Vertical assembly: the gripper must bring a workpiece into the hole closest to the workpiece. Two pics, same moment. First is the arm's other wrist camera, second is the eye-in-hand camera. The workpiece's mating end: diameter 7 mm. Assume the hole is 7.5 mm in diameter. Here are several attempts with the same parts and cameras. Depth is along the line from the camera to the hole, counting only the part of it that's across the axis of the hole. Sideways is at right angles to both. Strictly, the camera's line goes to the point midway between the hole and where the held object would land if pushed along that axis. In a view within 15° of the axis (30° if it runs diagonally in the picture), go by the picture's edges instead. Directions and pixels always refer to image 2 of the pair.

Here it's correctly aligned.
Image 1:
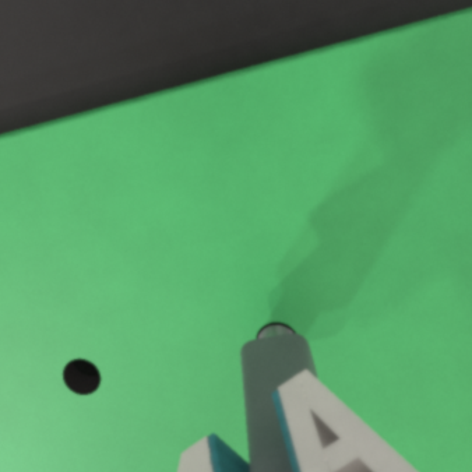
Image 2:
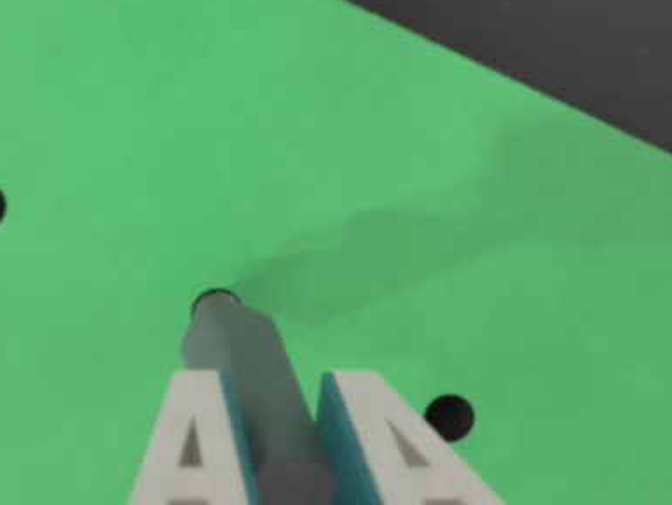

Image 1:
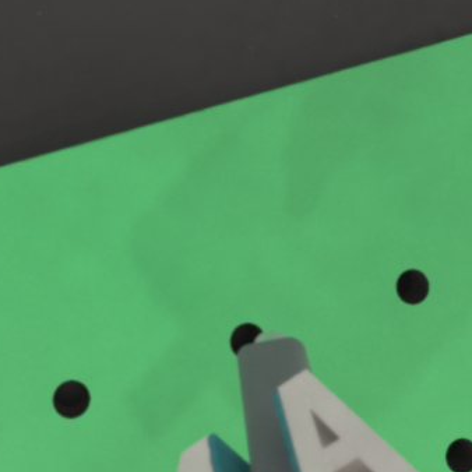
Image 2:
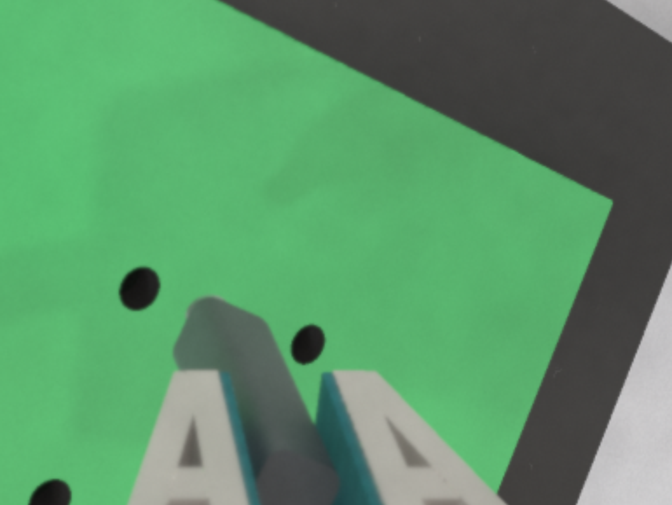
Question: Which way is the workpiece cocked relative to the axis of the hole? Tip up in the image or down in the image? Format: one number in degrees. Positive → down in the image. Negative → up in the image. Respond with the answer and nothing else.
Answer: -11

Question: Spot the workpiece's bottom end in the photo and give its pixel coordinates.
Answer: [208, 317]

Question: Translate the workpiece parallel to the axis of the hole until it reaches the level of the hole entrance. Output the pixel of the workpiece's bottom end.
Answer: [147, 267]
